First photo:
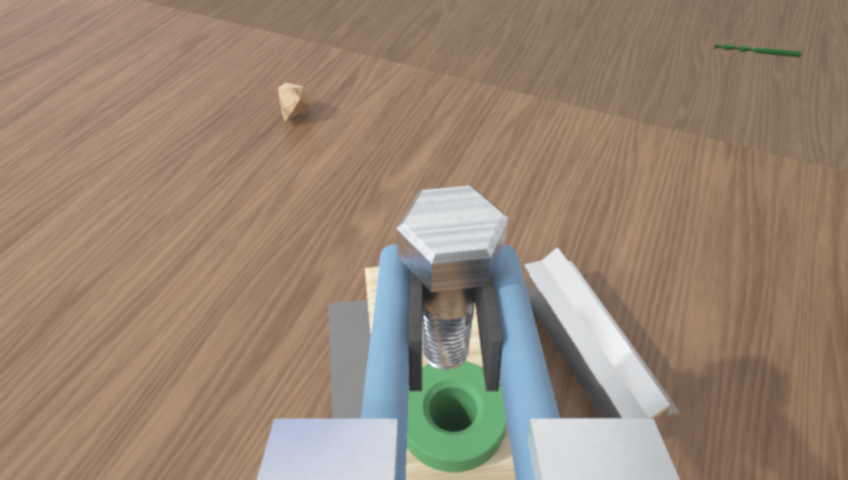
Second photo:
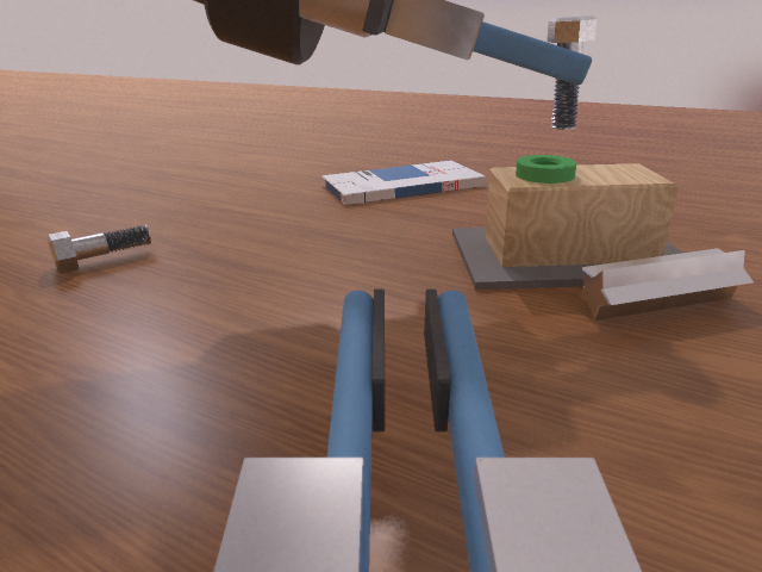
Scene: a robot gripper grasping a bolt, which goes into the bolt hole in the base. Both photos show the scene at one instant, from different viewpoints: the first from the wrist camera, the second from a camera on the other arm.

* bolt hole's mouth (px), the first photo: (453, 406)
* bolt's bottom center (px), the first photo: (445, 349)
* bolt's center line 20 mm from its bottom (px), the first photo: (448, 305)
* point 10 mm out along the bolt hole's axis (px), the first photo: (454, 387)
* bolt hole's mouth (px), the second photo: (546, 161)
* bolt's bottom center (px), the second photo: (563, 127)
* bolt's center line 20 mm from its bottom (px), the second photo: (567, 84)
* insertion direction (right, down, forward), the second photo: [0.02, 0.90, 0.44]
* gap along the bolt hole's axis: 16.2 mm
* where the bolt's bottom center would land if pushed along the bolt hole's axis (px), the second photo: (559, 160)
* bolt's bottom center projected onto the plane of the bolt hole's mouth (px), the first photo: (443, 382)

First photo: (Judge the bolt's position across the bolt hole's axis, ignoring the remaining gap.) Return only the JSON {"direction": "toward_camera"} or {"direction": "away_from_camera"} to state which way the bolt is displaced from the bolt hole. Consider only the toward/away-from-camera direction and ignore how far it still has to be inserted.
{"direction": "away_from_camera"}

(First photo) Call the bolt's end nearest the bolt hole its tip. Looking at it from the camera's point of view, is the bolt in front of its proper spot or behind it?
behind

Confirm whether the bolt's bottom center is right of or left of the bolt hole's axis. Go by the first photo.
left

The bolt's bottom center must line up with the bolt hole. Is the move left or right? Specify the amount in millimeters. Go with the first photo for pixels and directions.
2.8 mm right

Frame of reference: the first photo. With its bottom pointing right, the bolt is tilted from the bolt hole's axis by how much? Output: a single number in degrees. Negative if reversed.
0

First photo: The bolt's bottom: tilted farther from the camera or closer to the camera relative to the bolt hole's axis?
farther
